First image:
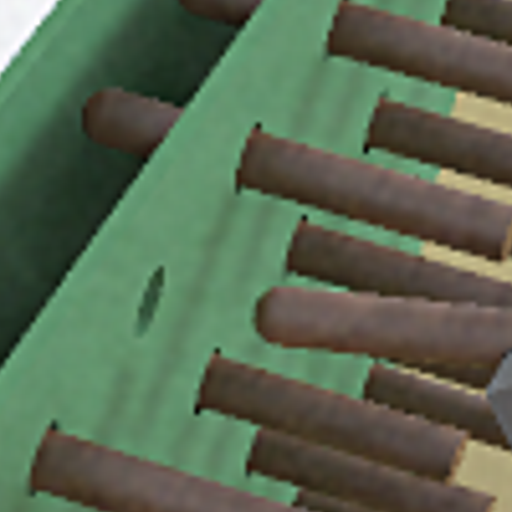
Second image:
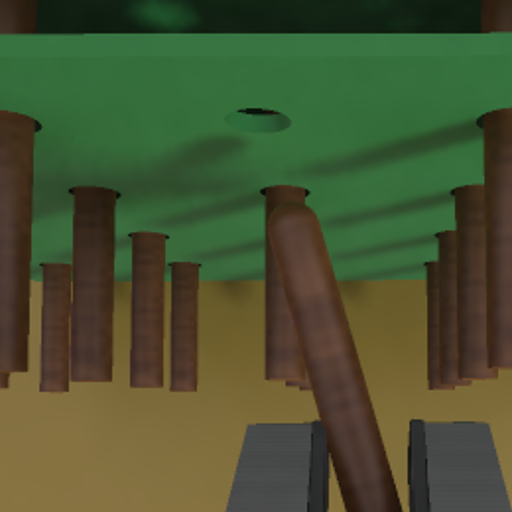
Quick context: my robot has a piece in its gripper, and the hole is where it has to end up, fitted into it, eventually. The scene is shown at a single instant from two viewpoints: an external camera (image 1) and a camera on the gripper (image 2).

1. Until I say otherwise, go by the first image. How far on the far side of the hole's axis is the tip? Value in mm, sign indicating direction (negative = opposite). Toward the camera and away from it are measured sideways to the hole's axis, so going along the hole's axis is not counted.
2.4
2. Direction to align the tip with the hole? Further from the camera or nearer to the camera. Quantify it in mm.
2.4 mm nearer
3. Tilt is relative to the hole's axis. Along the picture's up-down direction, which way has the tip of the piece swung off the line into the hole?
Downward
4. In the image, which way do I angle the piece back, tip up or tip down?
Tip up
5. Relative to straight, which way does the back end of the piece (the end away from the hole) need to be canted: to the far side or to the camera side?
Camera side
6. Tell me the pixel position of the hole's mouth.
(150, 301)
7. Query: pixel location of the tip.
(252, 313)
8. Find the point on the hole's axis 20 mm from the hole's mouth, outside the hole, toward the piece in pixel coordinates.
(367, 368)
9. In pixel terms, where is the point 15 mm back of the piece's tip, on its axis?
(425, 331)
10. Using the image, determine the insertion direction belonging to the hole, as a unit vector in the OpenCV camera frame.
[-0.90, -0.34, 0.29]
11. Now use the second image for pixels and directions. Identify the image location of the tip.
(287, 204)
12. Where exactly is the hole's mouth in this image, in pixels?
(258, 121)
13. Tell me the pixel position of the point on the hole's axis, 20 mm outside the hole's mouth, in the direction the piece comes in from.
(257, 318)
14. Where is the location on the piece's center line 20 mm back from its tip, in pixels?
(341, 395)
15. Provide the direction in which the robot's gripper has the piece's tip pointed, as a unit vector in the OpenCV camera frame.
[-0.28, -0.95, 0.10]
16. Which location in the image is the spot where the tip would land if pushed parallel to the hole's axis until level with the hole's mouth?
(287, 121)
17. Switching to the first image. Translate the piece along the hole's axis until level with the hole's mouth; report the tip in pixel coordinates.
(161, 285)
